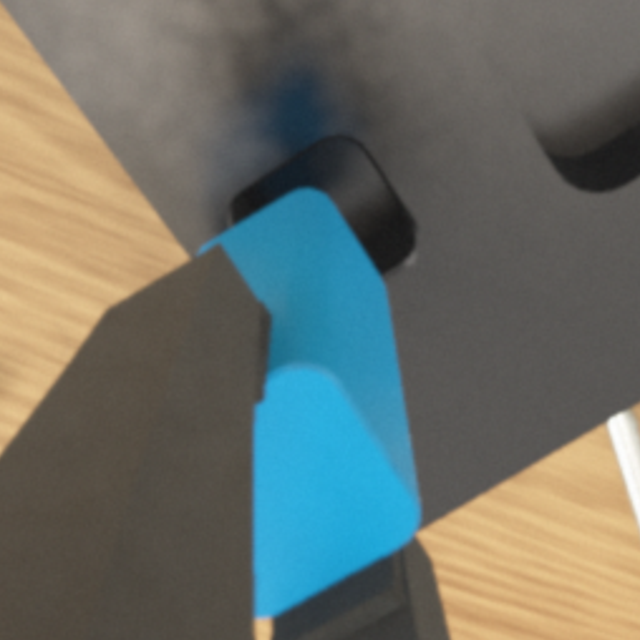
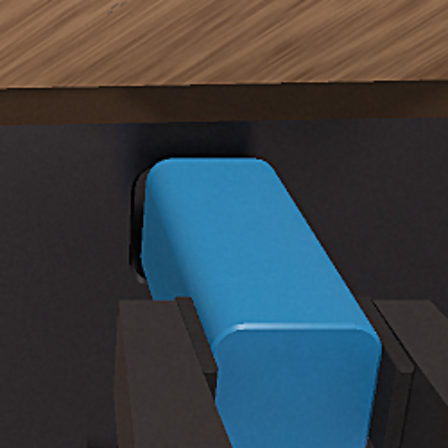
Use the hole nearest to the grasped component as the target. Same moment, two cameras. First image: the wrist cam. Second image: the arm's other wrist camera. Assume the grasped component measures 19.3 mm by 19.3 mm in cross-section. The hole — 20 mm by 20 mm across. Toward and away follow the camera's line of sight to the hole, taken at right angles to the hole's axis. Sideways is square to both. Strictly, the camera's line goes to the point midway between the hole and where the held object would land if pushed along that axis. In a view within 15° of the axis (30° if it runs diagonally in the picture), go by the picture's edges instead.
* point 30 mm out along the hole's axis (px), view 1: [331, 313]
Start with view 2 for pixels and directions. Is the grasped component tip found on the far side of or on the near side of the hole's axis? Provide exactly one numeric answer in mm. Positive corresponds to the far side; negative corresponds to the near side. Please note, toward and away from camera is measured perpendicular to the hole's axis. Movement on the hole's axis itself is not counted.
-5.1
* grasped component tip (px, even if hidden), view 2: [207, 218]
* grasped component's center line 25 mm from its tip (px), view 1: [287, 353]
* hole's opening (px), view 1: [324, 229]
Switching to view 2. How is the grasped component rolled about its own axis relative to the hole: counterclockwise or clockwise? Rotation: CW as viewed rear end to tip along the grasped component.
clockwise
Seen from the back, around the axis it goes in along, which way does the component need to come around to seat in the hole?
Counterclockwise
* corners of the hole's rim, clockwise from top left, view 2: [136, 167], [265, 164], [255, 282], [132, 284]
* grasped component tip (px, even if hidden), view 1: [291, 279]
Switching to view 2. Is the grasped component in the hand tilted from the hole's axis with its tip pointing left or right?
left
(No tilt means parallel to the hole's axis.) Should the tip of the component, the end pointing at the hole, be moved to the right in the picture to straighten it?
Yes
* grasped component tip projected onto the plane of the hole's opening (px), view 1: [291, 251]
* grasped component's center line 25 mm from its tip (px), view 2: [237, 286]
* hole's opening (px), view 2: [197, 225]
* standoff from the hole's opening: 10.8 mm
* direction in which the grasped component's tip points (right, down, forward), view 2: [0.00, -0.46, 0.89]
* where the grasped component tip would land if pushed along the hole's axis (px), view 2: [198, 194]
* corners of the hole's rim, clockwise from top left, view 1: [219, 209], [346, 127], [428, 249], [303, 326]
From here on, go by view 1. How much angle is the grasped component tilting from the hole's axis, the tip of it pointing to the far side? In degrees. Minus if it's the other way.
+2
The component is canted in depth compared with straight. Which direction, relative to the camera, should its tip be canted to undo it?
Toward the camera
